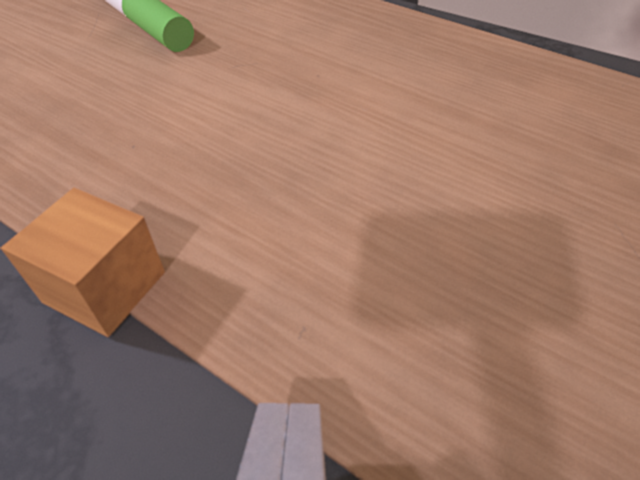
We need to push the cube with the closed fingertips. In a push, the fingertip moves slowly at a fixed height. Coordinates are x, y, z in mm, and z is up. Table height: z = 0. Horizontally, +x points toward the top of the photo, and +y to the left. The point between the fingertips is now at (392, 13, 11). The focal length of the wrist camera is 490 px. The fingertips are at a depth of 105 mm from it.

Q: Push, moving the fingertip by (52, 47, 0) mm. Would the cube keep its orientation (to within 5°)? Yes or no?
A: No
